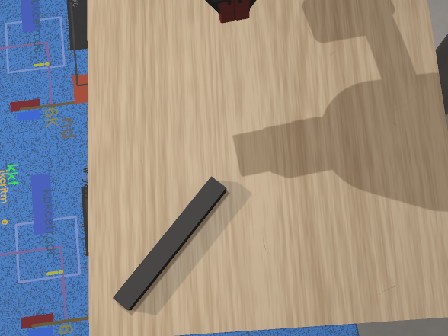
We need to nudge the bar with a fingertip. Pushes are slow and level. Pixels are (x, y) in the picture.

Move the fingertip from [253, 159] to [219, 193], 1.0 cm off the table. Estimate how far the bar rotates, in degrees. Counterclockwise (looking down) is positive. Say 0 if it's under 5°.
0
